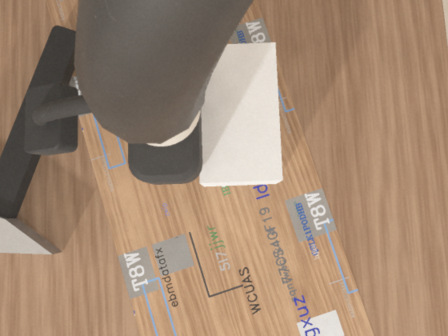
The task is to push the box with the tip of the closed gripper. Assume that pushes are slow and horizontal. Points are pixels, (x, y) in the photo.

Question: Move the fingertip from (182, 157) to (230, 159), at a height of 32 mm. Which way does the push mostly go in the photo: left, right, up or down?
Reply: right

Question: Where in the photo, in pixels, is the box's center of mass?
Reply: (238, 118)

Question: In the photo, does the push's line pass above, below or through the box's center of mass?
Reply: Below it

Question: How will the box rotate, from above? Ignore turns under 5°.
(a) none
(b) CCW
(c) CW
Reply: b
